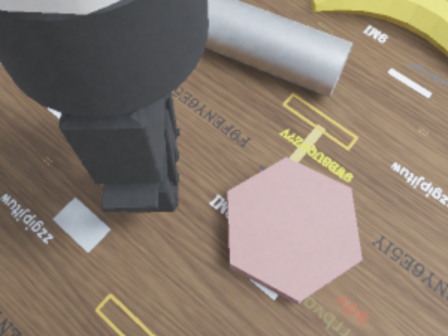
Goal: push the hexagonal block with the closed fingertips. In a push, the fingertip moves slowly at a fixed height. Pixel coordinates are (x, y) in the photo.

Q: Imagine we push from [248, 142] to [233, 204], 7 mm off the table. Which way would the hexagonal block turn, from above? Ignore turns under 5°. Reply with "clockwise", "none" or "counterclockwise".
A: counterclockwise
